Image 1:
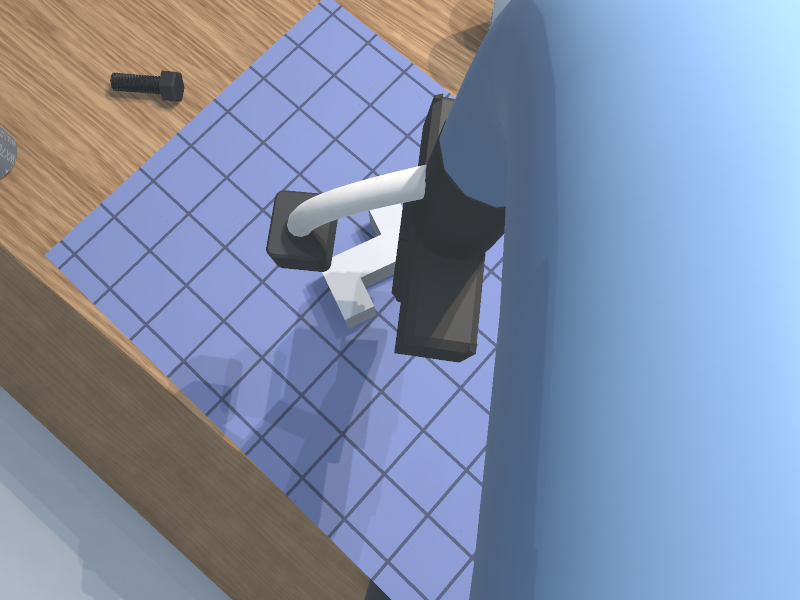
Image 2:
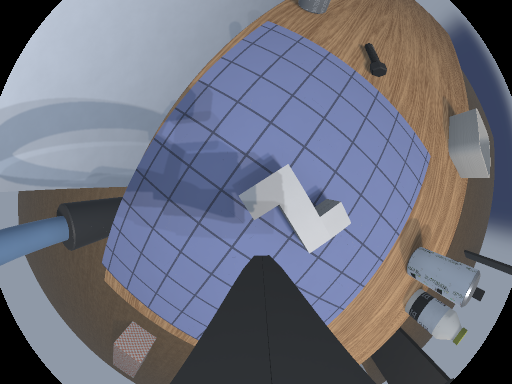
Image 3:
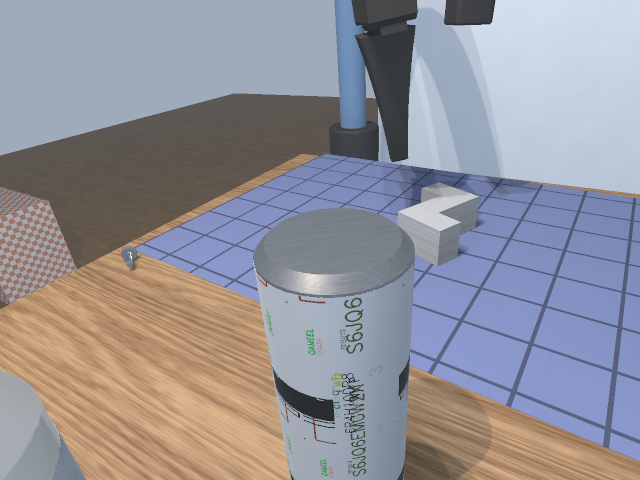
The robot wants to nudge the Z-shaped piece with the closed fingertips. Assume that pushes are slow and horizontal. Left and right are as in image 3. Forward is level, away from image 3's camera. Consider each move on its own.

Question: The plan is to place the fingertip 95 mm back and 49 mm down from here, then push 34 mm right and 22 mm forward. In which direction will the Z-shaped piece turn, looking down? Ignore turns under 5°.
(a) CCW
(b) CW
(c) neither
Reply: a

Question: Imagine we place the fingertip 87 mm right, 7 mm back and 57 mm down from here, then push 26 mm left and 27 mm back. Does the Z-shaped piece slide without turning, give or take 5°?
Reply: No

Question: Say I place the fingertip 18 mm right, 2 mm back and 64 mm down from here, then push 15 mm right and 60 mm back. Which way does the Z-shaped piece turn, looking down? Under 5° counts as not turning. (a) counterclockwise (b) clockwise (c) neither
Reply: a
